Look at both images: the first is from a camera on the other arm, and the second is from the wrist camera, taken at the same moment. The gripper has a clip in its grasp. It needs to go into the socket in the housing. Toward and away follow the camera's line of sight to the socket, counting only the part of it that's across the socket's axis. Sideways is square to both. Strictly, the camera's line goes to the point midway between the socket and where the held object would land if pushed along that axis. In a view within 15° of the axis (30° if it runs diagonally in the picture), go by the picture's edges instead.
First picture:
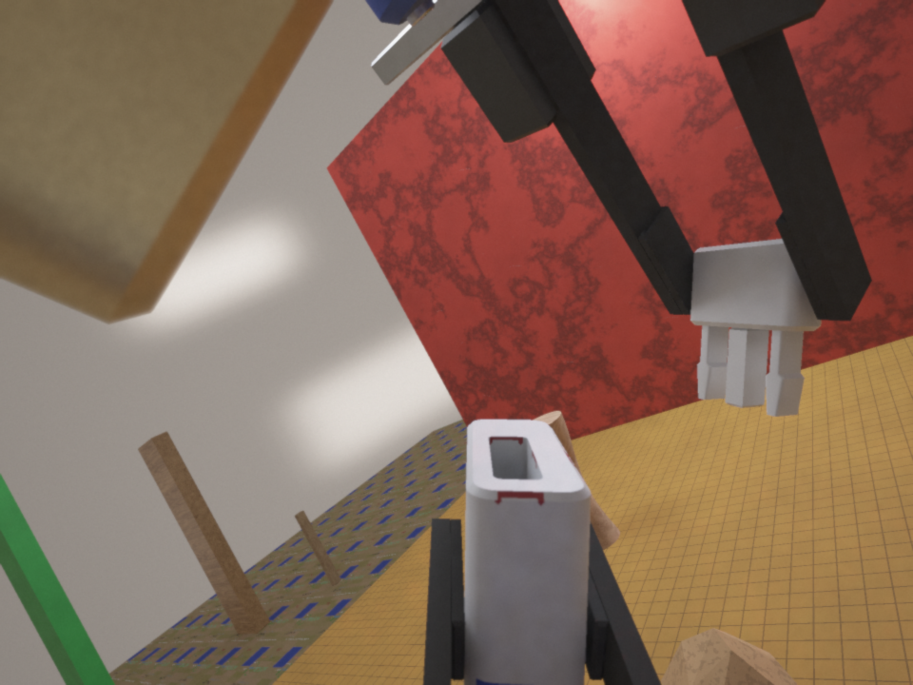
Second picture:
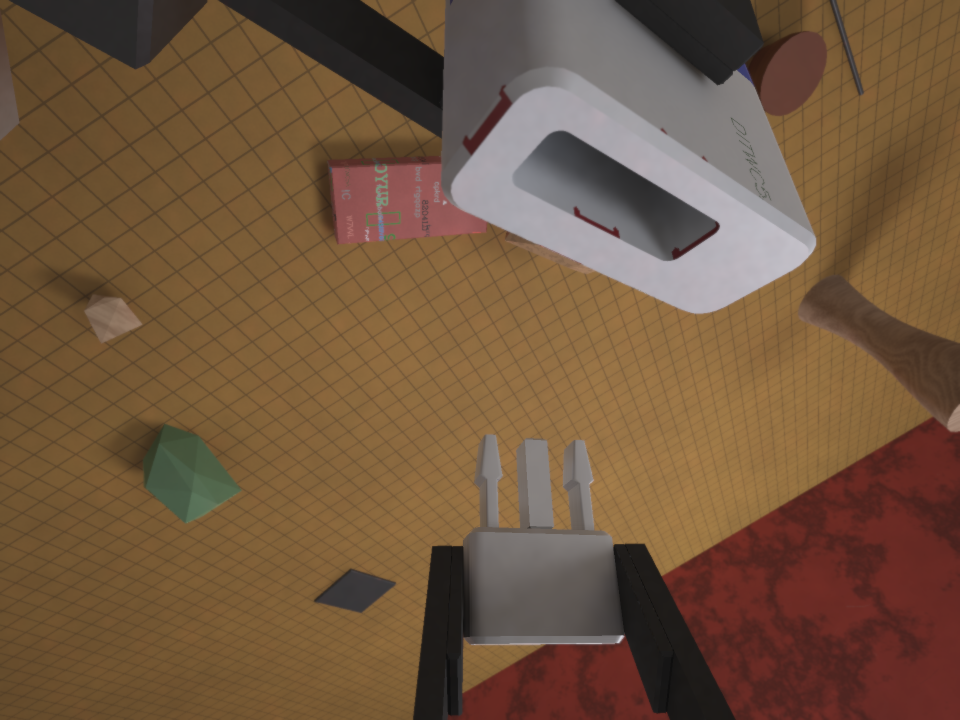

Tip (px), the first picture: [744, 405]
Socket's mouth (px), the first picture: [512, 455]
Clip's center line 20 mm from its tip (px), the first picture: [750, 311]
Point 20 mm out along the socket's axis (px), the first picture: [514, 330]
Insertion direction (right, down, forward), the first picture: [-0.01, 1.00, 0.09]
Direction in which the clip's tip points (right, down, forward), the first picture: [-0.01, 1.00, 0.09]
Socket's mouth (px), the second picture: [621, 205]
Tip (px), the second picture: [531, 442]
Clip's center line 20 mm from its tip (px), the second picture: [538, 553]
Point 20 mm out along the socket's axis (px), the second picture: [657, 392]
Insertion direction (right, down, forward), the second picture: [-0.01, -0.88, 0.48]
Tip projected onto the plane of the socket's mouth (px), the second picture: [530, 429]
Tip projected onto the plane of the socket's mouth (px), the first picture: [743, 418]
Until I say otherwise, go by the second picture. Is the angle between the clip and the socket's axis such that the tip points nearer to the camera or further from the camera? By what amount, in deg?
0 deg
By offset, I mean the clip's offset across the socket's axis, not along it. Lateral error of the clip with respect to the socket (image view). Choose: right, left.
Left
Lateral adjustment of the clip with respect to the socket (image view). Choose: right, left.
Right
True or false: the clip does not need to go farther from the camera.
True
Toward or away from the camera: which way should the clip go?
Toward the camera
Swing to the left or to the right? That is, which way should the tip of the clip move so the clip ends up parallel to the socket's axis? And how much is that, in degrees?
0 deg
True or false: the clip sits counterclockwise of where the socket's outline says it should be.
True.
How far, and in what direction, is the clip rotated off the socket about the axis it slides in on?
22 degrees counterclockwise
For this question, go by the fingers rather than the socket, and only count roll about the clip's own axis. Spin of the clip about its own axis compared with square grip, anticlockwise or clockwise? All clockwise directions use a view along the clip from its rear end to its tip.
Clockwise
